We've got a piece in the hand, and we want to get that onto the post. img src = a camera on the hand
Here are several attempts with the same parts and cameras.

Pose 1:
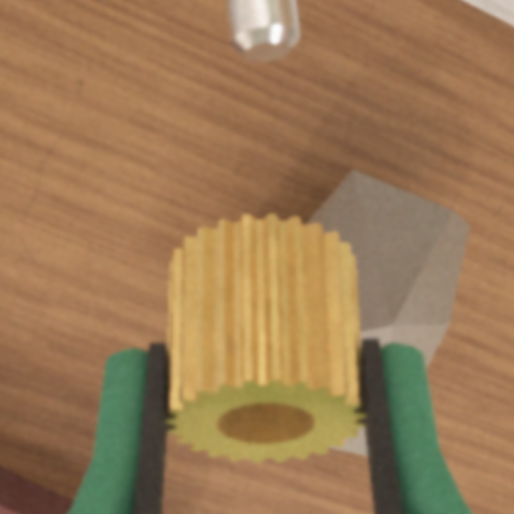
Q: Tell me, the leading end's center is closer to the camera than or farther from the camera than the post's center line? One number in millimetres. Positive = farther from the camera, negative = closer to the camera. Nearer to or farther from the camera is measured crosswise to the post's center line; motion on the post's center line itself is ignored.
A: 1
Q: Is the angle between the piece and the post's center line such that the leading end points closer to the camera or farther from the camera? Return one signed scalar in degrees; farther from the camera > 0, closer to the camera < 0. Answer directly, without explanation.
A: 19.0
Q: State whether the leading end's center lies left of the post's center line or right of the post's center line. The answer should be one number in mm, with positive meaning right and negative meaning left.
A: -4
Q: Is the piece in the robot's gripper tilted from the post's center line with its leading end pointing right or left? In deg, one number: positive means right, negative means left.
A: 5.0
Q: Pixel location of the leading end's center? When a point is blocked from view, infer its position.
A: [262, 266]
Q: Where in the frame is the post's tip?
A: [266, 52]
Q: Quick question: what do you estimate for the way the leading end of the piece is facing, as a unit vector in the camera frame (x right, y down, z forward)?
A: [-0.01, -0.87, 0.49]

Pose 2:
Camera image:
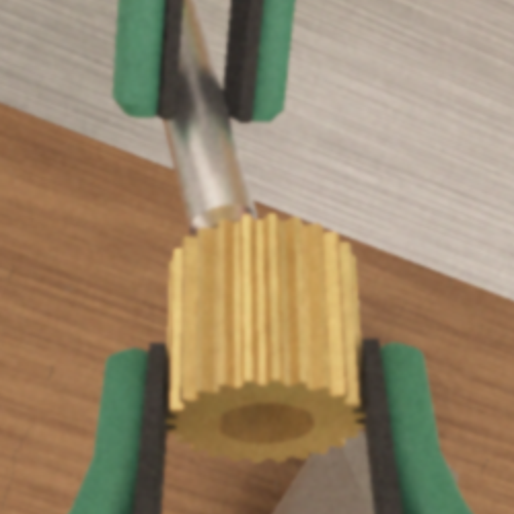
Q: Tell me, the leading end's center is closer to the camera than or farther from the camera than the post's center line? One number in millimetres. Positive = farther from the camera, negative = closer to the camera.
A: -3
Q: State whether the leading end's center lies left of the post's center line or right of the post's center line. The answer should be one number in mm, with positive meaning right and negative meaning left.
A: 4
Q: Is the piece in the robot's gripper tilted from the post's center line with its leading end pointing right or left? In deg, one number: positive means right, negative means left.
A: 12.0
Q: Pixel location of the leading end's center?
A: [262, 266]
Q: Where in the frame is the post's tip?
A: [225, 234]
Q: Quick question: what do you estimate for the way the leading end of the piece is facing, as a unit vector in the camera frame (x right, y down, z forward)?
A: [-0.01, -0.87, 0.49]

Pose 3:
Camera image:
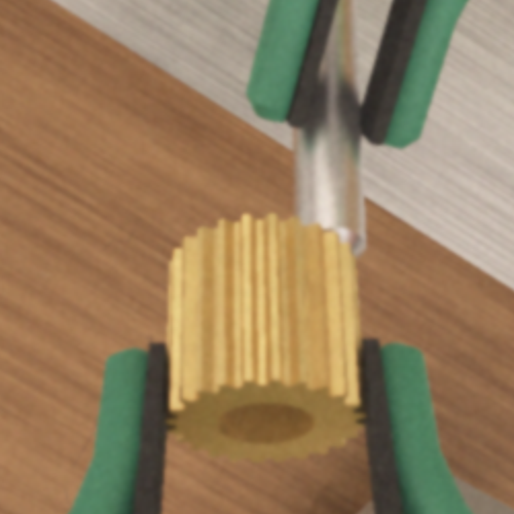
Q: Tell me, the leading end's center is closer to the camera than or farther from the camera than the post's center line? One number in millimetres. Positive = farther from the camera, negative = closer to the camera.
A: 0
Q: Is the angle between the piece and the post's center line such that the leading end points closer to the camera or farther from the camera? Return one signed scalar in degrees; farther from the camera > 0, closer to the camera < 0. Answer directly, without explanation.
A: 0.8
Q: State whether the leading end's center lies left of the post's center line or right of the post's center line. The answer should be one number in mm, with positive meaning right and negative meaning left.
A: -9
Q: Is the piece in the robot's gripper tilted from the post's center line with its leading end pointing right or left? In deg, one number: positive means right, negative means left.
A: -1.5
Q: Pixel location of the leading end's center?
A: [262, 266]
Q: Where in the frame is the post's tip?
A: [329, 257]
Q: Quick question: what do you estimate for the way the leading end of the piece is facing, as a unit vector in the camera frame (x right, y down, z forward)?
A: [-0.01, -0.87, 0.49]

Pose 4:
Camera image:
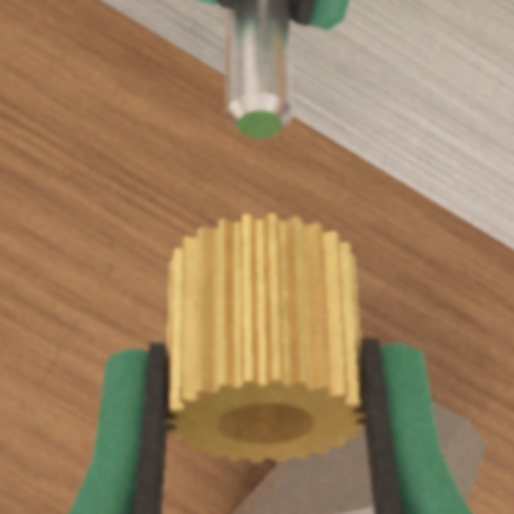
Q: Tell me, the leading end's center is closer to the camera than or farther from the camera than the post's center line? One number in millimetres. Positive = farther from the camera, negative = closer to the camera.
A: 0
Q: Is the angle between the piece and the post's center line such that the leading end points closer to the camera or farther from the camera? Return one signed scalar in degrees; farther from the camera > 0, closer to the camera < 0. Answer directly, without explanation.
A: 0.0
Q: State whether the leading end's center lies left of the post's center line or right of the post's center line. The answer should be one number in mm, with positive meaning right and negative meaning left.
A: 0
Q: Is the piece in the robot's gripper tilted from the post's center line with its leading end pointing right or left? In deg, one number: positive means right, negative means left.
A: 0.0
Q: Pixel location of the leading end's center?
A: [262, 266]
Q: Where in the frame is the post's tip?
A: [259, 124]
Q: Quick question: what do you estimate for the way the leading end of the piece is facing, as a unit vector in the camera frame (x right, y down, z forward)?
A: [-0.01, -0.87, 0.49]

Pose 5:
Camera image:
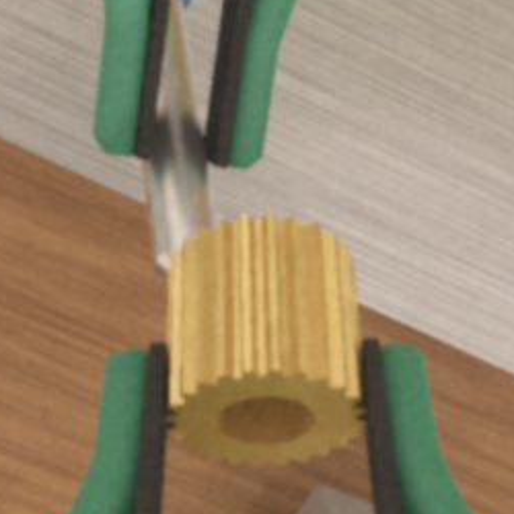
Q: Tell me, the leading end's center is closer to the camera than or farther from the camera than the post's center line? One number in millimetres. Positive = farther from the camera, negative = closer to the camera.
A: -5
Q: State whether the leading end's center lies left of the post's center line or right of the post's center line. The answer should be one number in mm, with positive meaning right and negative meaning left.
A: 10
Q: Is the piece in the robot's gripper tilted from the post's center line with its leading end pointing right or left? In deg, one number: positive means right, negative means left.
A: 6.9
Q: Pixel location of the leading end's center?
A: [261, 270]
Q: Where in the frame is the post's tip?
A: [190, 274]
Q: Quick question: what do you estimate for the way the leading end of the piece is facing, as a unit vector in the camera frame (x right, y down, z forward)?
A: [-0.02, -0.83, 0.55]

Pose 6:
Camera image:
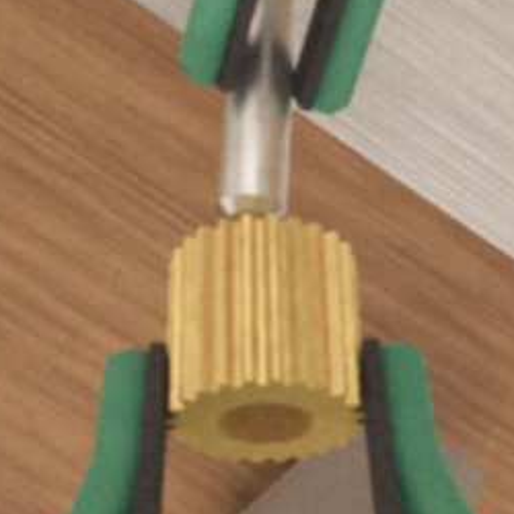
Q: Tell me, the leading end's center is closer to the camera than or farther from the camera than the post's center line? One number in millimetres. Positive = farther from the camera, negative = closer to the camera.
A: -2
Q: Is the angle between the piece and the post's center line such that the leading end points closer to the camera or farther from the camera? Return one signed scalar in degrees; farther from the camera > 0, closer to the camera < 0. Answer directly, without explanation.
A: 5.5
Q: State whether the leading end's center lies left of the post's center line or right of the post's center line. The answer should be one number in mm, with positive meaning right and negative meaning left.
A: 2
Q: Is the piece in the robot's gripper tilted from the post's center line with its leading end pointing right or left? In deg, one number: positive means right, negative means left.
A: -4.0
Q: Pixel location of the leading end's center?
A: [262, 266]
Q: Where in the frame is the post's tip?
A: [250, 221]
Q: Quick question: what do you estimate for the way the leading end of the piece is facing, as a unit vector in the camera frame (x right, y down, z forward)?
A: [-0.01, -0.87, 0.49]

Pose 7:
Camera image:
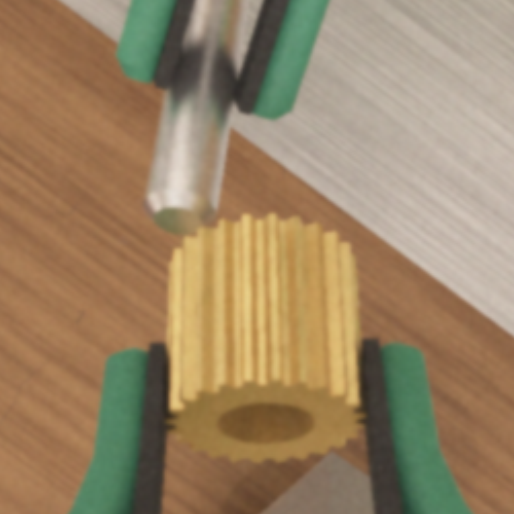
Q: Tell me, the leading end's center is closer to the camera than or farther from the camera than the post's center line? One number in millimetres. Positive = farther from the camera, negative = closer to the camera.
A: 4
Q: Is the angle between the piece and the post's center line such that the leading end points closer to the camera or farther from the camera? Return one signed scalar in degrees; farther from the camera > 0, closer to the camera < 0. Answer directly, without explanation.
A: 0.9
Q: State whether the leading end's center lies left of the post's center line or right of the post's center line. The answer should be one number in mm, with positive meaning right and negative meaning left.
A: 12
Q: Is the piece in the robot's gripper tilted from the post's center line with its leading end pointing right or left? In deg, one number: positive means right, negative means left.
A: -7.1
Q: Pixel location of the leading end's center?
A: [262, 266]
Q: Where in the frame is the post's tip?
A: [177, 221]
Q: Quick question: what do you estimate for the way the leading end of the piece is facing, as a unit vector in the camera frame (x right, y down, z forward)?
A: [-0.01, -0.87, 0.49]

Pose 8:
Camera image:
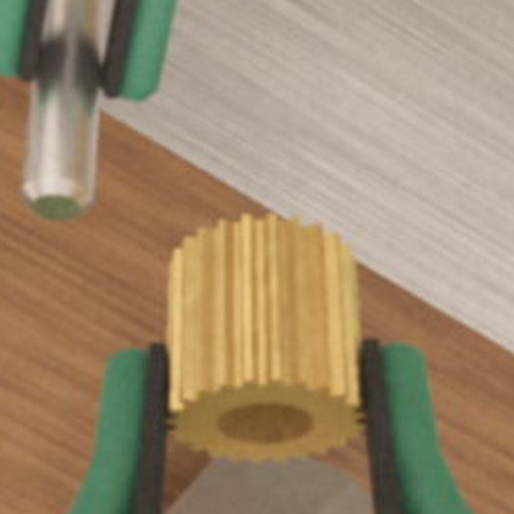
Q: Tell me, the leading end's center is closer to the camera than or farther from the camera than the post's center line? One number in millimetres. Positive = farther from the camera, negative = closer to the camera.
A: 0
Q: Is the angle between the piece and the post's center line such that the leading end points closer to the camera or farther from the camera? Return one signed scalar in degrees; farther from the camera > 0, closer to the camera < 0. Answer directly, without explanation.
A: 0.5
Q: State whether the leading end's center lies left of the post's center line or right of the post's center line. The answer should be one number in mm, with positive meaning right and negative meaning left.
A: 27
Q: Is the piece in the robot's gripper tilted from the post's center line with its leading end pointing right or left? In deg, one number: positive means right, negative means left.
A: 0.1
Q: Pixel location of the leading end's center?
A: [262, 266]
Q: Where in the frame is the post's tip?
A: [56, 207]
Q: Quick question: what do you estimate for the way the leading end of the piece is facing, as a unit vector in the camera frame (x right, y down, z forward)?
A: [-0.01, -0.87, 0.49]
